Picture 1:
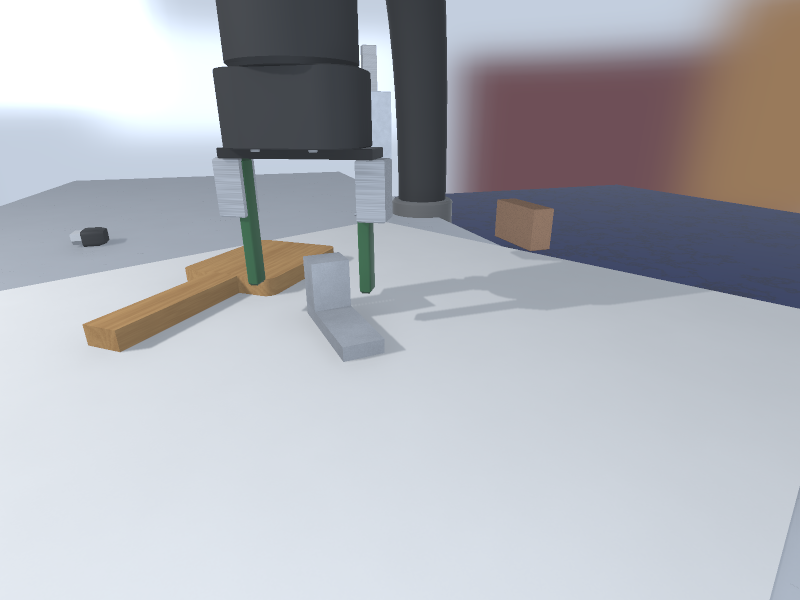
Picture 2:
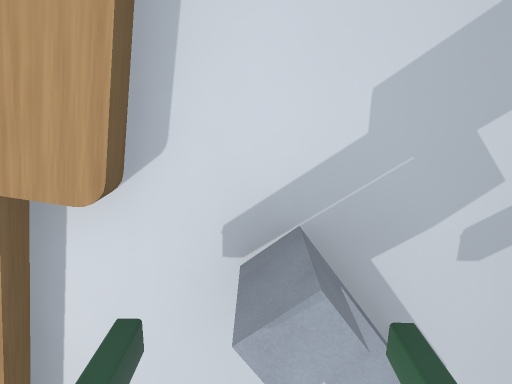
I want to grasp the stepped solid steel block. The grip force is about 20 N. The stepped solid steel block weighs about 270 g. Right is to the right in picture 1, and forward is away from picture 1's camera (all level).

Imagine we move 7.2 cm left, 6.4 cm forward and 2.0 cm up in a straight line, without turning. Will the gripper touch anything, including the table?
Yes
